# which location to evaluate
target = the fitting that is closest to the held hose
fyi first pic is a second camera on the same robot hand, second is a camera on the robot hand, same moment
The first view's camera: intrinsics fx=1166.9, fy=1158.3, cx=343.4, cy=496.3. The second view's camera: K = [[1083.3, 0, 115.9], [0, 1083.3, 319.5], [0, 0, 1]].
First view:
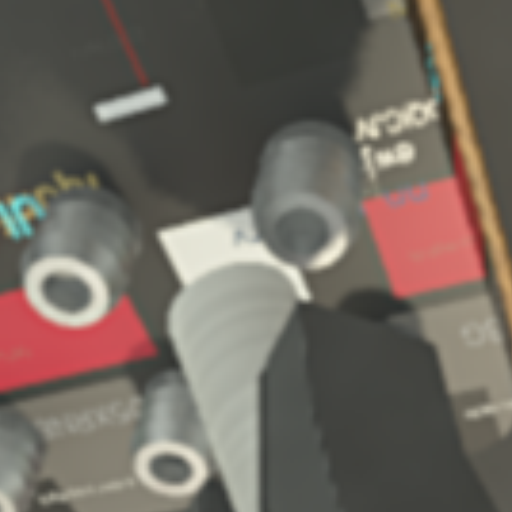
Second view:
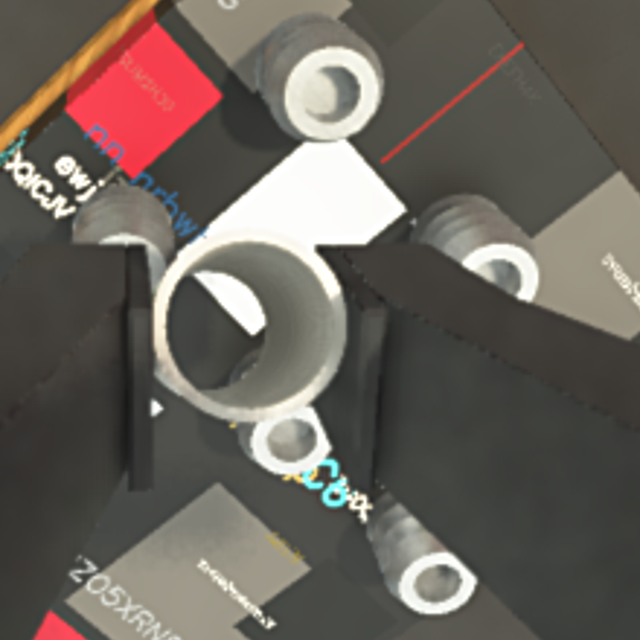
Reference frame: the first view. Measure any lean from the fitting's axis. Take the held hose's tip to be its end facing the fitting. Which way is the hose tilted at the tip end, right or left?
Left

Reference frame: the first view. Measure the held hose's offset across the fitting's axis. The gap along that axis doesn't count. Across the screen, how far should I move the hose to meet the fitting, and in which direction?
6.6 mm to the right

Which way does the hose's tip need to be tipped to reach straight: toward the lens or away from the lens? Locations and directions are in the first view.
Away from the lens, by 6°.

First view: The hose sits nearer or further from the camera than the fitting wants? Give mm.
Further, 8.8 mm.

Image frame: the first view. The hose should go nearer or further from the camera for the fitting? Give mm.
Nearer, 8.8 mm.

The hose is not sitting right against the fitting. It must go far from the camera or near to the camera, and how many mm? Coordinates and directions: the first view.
Near to the camera, by 8.8 mm.
